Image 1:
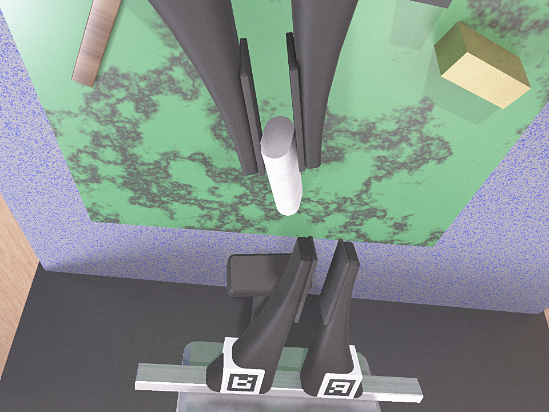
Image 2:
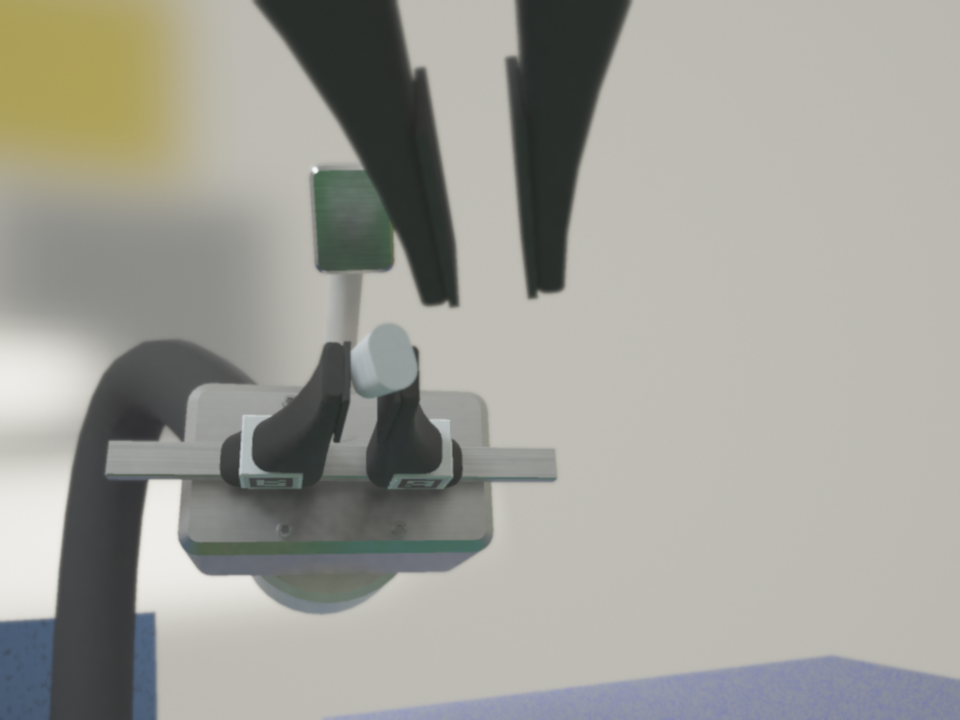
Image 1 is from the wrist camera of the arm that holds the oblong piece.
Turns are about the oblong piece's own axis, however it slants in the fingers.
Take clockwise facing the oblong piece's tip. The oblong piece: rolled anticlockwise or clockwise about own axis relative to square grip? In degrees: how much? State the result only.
Anticlockwise, 18°
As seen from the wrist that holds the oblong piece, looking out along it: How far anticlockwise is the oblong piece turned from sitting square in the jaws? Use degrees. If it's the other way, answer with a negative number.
-18
